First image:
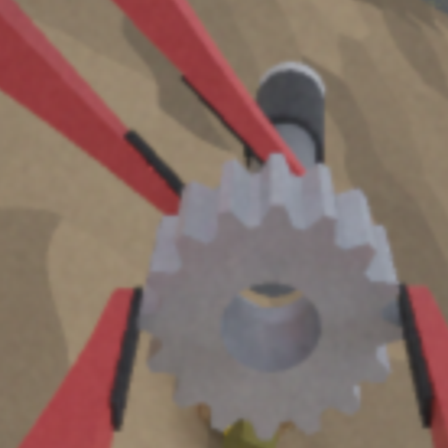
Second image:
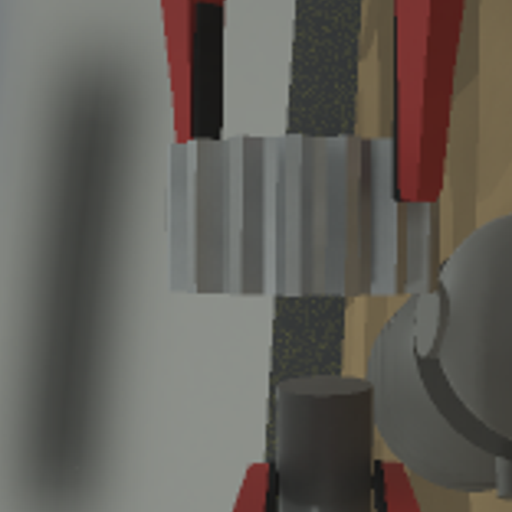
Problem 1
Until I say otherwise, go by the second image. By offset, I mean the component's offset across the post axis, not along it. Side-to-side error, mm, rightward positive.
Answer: -2.9 mm

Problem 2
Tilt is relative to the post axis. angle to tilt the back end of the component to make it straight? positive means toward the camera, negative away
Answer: +5°

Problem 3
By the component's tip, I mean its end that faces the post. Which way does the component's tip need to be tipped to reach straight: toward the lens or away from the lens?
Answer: Away from the lens, by 5°.

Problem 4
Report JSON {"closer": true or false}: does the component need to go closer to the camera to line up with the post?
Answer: {"closer": false}
